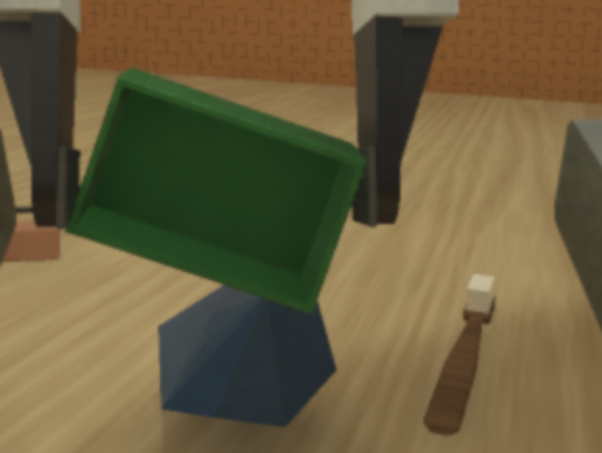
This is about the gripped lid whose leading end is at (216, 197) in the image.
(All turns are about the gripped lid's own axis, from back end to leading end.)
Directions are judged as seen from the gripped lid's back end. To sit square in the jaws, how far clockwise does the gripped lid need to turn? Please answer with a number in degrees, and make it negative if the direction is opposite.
19

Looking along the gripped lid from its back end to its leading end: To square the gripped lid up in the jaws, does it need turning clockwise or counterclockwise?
Clockwise
